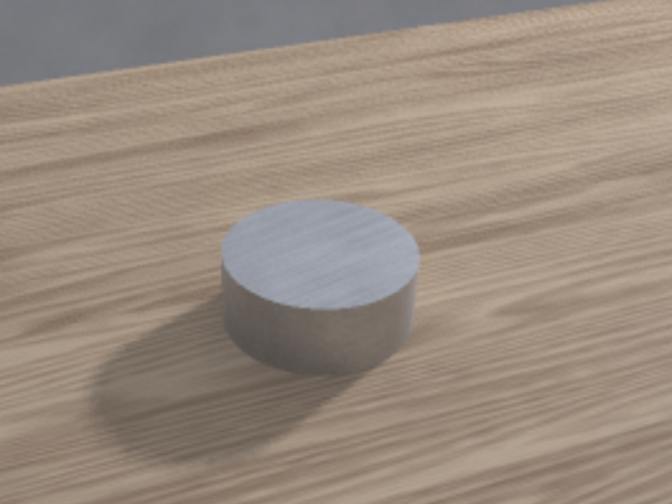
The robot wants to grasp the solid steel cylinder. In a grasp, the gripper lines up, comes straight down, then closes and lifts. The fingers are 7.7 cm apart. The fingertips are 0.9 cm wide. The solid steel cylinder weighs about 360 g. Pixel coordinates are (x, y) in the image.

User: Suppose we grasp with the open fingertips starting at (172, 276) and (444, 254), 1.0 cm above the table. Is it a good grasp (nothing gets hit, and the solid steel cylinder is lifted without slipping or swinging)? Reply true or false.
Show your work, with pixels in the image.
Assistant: Way in: clear.
The fingers overlap it by 1.1 cm from their tips.
Width at the pads: 5.0 cm
Once gripped, the pads press on it about 10° from head-on.
Weight: about 360 g
Center of mass: (319, 283), 0.9 cm horizontally from the middle of where it's gripped
The pads can hold that.
Answer: true
